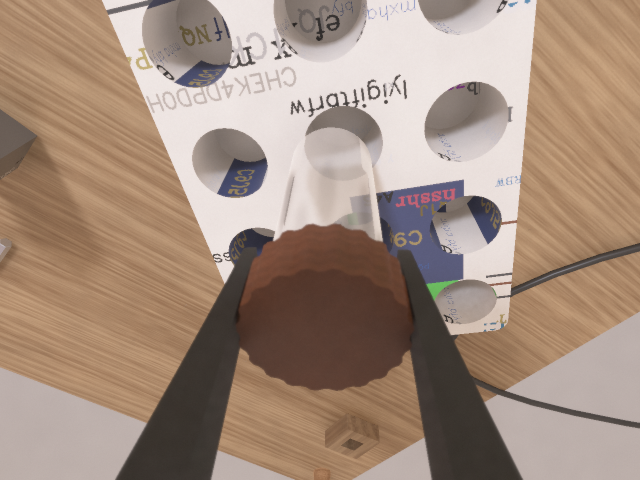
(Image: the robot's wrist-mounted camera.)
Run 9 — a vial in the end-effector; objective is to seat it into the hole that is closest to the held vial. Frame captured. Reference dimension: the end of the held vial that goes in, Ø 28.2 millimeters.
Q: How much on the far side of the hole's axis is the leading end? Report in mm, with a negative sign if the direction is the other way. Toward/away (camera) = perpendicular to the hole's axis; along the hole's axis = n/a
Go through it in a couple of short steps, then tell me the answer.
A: Leading end at (331, 164), hole at (343, 145)
Gap along the axis ≈ 11.9 mm
Pushed straight in, it lands at (331, 151)
Its miss has a component of 6.1 px further from the camera
Scale that way ≈ 2.5 px/mm
Offset = 6.1 / 2.5 = 2.4 mm
Answer: +2.4
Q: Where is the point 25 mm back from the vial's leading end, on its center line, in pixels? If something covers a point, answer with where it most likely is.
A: (330, 199)
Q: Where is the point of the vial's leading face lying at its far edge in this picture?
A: (332, 196)
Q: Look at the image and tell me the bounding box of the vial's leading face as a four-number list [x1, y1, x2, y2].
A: [296, 130, 367, 196]
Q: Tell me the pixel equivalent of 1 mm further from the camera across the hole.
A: 2.5
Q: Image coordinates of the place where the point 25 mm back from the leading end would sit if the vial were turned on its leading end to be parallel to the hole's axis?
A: (330, 199)
